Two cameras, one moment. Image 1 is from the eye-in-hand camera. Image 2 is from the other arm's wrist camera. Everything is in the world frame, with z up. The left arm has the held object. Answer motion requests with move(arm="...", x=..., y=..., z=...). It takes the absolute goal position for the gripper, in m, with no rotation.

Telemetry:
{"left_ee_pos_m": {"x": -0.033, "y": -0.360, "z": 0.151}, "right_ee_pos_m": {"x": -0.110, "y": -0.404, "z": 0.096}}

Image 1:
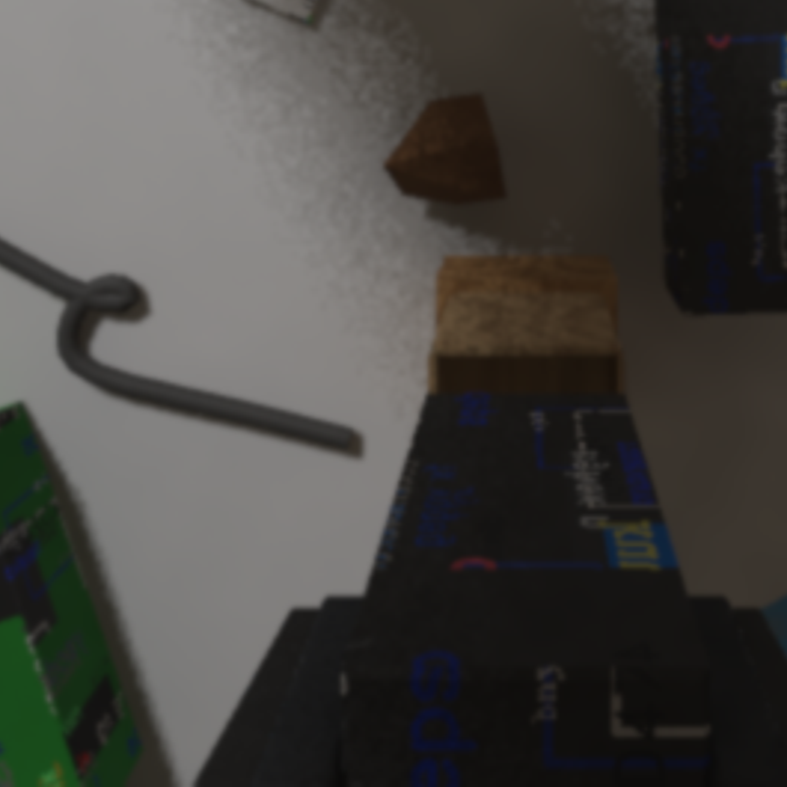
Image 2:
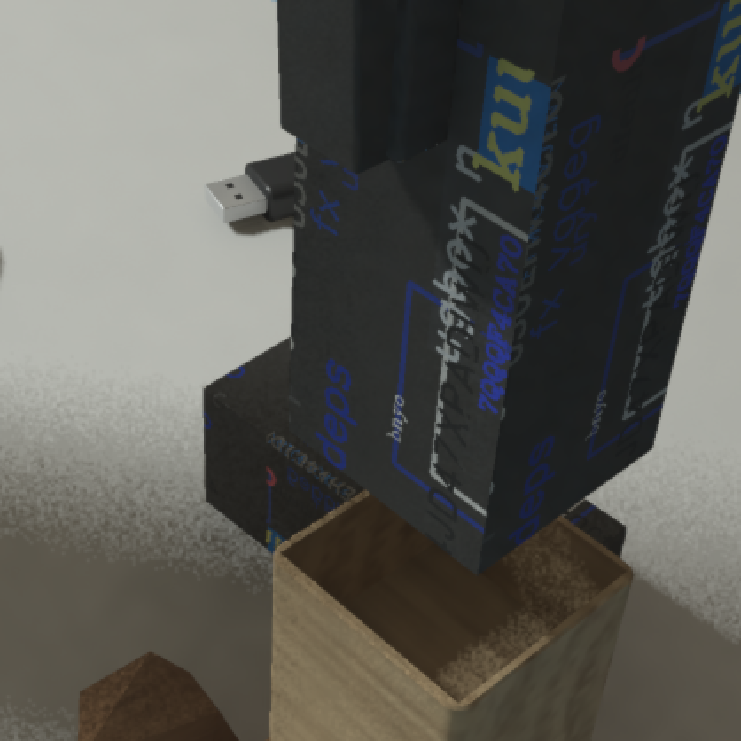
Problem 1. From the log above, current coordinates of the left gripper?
{"x": -0.033, "y": -0.360, "z": 0.151}

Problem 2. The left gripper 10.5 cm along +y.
move(arm="left", x=-0.033, y=-0.255, z=0.151)

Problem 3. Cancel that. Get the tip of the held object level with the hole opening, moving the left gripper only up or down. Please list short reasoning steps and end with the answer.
Now at {"x": -0.033, "y": -0.360, "z": 0.151}
Move by {"x": 0.000, "y": 0.000, "z": -0.021}
x: -0.033 + 0.000 = -0.033
y: -0.360 + 0.000 = -0.360
z: 0.151 - 0.021 = 0.130
=> move(arm="left", x=-0.033, y=-0.360, z=0.130)
